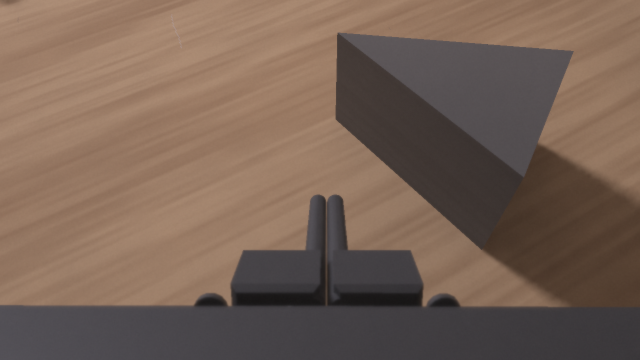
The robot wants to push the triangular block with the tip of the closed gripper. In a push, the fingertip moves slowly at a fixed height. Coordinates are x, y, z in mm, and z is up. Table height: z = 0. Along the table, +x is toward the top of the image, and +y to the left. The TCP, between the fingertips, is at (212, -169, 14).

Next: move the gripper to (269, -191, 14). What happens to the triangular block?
It slides, and turns clockwise by about 20° (seen from above).
